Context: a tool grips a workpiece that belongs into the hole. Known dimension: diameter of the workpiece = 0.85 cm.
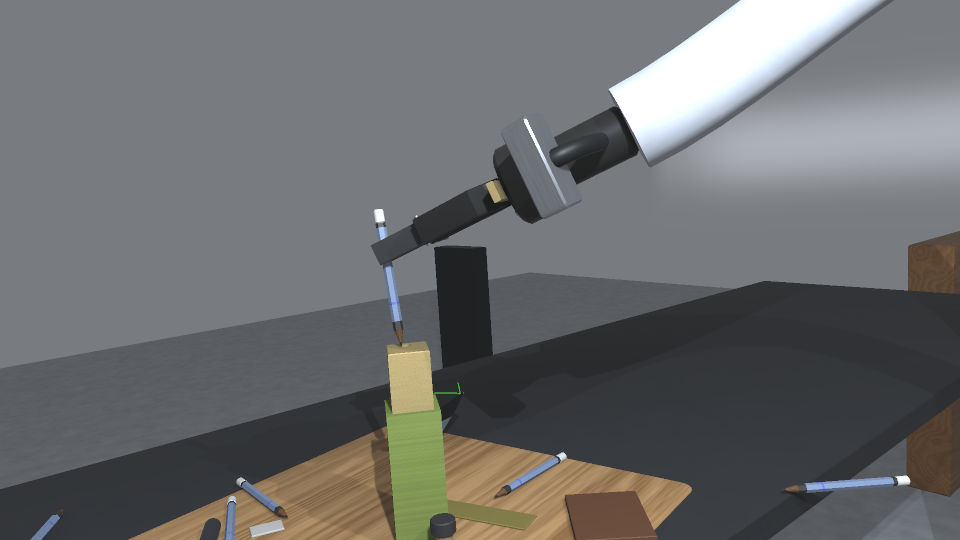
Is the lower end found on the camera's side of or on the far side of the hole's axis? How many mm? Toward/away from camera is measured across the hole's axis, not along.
Hard to tell from this view: somewhere between 12.0 mm to the camera's side and 5.0 mm to the far side. A closer look or another angle would help.

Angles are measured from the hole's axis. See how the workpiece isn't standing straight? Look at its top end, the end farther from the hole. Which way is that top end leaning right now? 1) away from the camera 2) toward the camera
1

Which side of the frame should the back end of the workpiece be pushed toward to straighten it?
Right

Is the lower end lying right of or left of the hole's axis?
Left

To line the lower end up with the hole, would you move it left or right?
Right

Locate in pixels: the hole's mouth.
(405, 345)

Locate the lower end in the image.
(401, 346)

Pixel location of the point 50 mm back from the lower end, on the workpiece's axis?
(391, 288)

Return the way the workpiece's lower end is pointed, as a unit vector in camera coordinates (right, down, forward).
[0.17, 0.98, -0.04]

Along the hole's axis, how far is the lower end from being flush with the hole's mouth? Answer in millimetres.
1.9 mm

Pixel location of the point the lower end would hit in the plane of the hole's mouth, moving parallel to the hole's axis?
(401, 348)
